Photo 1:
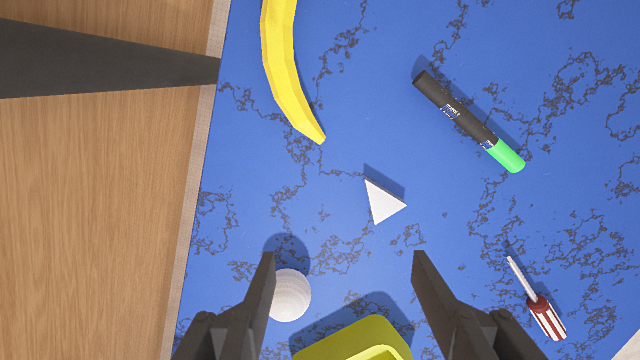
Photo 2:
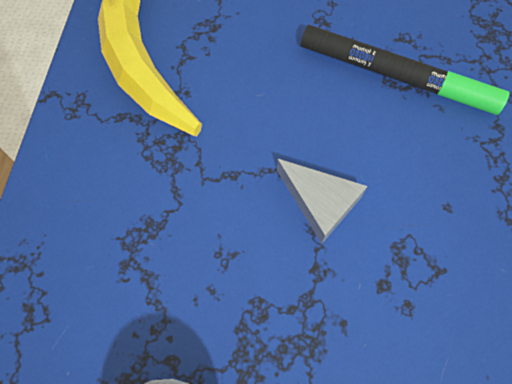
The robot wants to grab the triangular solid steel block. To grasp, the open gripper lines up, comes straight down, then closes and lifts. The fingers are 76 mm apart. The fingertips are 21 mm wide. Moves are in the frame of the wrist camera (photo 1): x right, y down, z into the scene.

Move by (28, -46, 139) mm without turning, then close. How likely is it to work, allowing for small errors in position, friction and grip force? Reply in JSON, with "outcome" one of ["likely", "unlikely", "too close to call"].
{"outcome": "too close to call"}
